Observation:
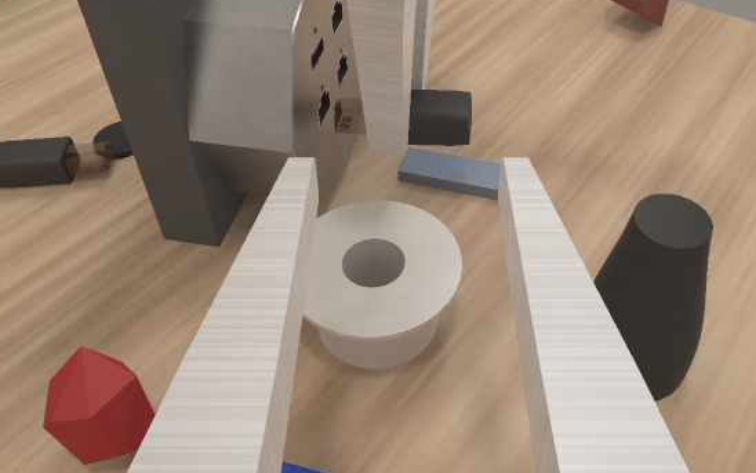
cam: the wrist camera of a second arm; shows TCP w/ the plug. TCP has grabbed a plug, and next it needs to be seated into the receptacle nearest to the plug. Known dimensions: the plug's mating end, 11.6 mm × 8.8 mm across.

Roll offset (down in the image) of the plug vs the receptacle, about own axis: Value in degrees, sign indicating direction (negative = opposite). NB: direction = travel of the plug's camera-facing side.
0.0
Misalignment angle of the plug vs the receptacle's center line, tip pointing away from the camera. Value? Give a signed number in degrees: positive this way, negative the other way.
-1.3
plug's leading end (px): (337, 115)
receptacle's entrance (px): (324, 107)
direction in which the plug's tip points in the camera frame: [-0.99, -0.03, 0.15]
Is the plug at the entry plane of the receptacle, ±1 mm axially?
no
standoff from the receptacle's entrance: 4.8 mm
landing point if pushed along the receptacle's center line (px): (324, 114)
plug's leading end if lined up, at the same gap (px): (337, 109)
